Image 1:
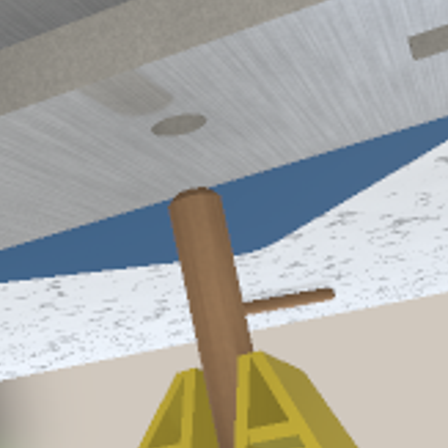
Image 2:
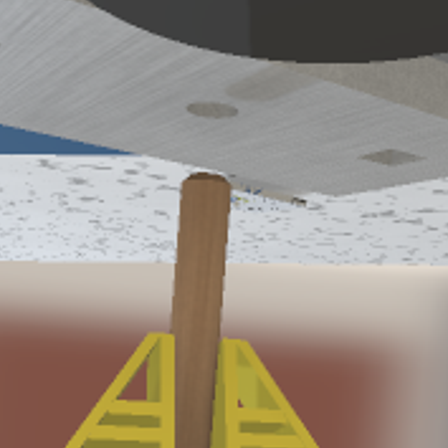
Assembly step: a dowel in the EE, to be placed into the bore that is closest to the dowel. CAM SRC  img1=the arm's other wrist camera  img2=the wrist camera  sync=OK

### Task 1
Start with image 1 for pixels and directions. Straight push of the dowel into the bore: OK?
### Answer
Yes. It's lined up and straight, so push it straight in.
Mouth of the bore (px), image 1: (179, 125)
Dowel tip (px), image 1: (192, 193)
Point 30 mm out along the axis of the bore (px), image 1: (230, 369)
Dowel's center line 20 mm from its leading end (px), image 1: (227, 356)
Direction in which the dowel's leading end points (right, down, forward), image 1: [-0.21, -0.98, 0.00]
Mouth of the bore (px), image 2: (212, 110)
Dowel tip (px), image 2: (207, 176)
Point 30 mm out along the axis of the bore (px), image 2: (193, 344)
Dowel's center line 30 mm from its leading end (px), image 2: (188, 408)
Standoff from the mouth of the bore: 0.0084 m
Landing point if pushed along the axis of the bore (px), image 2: (212, 110)
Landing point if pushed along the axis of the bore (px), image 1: (178, 125)
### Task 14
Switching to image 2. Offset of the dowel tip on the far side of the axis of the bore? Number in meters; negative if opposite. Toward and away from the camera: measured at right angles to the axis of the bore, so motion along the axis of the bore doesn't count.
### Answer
-0.0002
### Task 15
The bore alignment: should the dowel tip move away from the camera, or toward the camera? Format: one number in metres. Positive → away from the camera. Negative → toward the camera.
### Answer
0.0002
